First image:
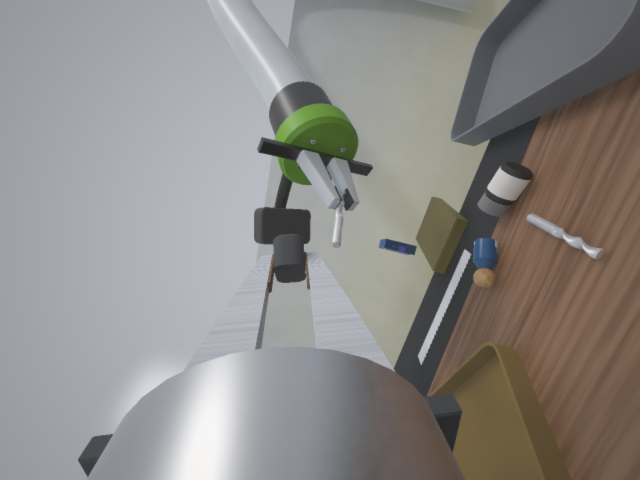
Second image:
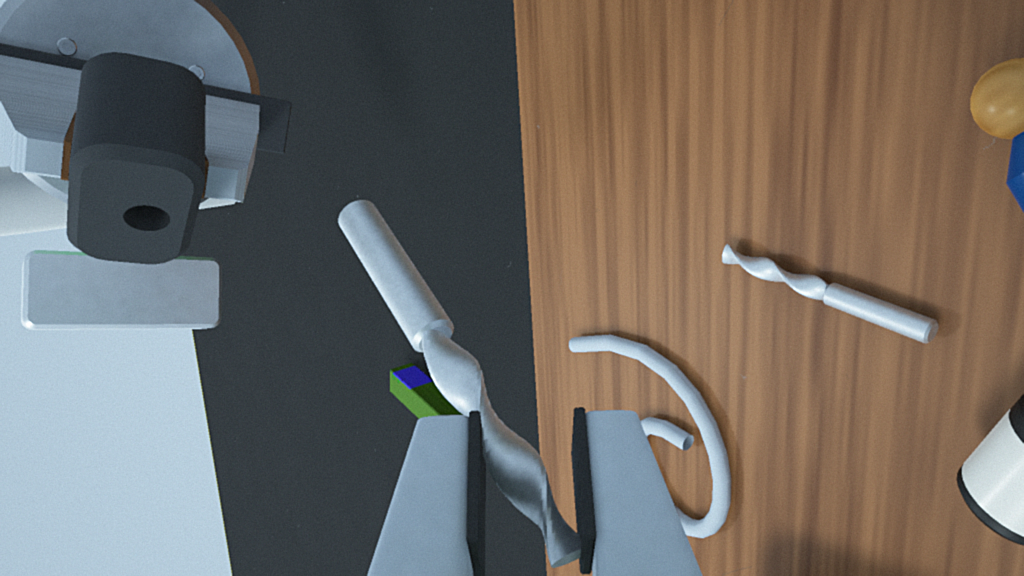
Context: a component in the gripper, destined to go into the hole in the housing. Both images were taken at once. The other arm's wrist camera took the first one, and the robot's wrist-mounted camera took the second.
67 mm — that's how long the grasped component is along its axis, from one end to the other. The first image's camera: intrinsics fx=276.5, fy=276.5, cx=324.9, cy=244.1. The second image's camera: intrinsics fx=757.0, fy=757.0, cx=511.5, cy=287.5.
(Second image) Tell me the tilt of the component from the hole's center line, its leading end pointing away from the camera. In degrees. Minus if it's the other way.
13
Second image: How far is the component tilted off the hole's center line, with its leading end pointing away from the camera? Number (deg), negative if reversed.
13
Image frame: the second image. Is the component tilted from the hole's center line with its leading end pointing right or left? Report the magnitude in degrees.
16° left
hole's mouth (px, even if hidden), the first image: (292, 244)
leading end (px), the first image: (336, 245)
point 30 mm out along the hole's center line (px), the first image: (290, 206)
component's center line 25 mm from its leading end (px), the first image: (338, 222)
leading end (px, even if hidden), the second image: (356, 213)
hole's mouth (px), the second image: (147, 218)
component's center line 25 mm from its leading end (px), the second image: (420, 315)
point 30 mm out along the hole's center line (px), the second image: (137, 386)
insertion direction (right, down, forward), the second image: [-0.19, -0.84, 0.50]
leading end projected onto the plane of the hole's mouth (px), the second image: (354, 196)
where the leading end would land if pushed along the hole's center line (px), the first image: (336, 250)
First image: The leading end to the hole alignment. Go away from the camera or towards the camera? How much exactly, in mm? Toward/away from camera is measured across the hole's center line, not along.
15 mm towards
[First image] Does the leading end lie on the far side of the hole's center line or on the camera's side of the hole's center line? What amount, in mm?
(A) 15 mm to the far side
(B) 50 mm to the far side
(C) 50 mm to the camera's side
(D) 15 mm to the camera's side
A
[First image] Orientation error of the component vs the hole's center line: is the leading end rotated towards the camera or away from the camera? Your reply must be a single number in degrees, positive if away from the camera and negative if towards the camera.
-17
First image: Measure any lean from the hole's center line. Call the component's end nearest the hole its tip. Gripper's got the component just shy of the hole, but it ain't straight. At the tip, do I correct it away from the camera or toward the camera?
Away
